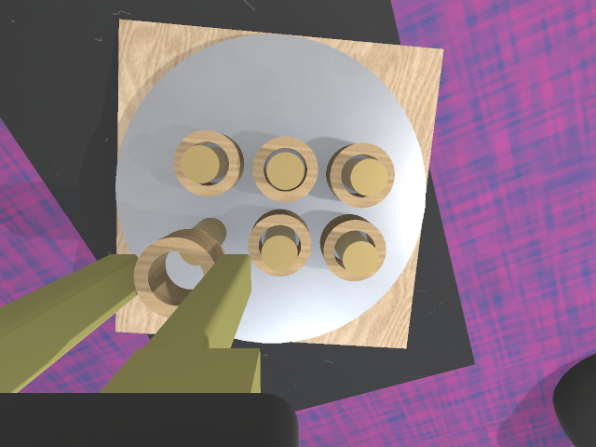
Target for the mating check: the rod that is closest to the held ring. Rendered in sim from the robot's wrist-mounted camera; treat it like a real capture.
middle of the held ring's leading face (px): [190, 265]
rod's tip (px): [196, 247]
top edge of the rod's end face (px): [196, 229]
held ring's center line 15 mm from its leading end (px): [179, 275]
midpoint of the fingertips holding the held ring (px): [181, 273]
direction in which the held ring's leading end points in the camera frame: [0.00, -0.13, 0.99]
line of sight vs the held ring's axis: 21°
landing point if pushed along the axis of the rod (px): [196, 257]
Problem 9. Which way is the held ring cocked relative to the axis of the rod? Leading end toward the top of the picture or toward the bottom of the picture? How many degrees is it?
down, 1°
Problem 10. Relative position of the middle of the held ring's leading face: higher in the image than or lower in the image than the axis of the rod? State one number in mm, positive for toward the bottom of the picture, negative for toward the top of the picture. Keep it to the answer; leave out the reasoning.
5
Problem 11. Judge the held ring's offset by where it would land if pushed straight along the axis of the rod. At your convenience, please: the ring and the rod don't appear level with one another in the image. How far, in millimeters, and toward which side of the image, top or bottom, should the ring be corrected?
Toward the top, 5 mm
